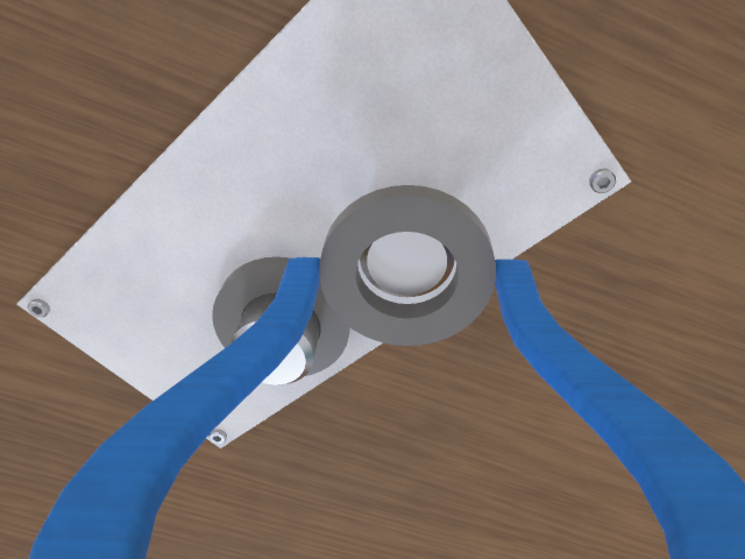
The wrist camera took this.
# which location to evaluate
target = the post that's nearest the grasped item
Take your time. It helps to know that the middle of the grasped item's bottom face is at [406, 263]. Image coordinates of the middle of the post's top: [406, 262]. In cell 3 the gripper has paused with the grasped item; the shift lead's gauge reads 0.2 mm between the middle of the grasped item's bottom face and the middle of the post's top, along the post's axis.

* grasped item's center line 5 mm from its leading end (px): [406, 274]
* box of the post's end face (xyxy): [367, 226, 447, 295]
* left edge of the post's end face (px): [367, 261]
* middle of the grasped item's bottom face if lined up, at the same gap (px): [406, 262]
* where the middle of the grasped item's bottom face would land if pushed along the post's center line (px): [406, 263]

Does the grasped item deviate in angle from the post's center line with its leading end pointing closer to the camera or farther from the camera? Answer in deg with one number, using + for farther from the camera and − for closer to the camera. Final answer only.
0
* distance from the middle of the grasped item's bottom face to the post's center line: 0.2 mm
